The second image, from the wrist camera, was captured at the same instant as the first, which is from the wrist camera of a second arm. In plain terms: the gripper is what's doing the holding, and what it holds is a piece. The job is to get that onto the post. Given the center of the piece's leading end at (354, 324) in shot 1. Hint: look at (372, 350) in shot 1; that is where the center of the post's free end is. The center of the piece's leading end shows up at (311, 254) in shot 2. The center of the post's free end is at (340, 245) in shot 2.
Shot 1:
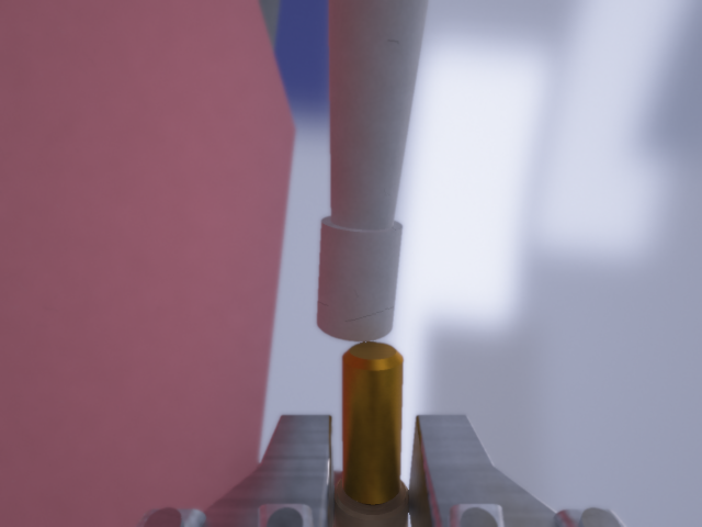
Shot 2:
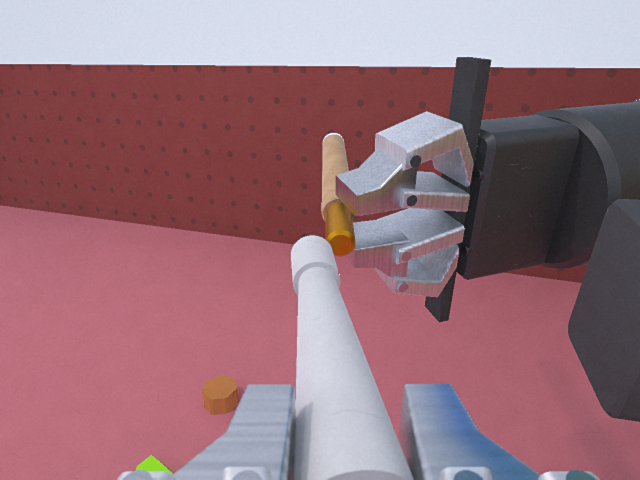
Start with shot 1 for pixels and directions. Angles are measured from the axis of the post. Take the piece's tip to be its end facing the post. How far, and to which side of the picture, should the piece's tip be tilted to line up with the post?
4° to the right
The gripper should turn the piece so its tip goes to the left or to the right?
So the tip goes to the right.
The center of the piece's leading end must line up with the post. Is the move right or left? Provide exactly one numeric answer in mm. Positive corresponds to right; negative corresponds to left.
+3
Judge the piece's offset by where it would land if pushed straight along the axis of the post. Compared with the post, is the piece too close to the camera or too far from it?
Too far
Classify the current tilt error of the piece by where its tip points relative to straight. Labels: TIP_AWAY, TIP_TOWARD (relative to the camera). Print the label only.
TIP_AWAY
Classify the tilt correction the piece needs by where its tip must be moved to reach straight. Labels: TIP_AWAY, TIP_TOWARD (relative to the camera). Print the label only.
TIP_TOWARD
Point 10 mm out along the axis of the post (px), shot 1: (373, 294)
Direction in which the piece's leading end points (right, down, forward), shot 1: [-0.06, 0.95, 0.30]
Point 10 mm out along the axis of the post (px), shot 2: (341, 259)
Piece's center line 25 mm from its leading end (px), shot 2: (318, 290)
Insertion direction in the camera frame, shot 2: [0.01, -0.47, 0.88]
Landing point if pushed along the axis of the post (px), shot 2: (311, 252)
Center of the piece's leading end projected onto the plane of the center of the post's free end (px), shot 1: (354, 329)
